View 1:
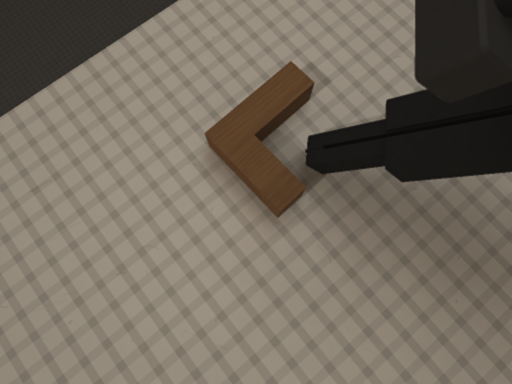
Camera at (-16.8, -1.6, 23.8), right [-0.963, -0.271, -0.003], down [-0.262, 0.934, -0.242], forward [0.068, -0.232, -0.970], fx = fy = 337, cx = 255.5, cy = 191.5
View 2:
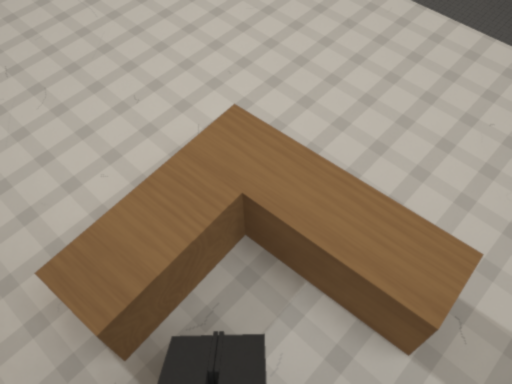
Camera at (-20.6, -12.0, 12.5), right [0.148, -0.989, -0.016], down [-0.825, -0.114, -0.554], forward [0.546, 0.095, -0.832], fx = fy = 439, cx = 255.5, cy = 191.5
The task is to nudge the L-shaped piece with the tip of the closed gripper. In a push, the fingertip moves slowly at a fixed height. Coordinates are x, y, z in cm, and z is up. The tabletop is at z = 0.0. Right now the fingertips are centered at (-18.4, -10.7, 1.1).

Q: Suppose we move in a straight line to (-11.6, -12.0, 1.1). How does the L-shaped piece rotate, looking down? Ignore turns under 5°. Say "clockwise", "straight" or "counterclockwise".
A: counterclockwise
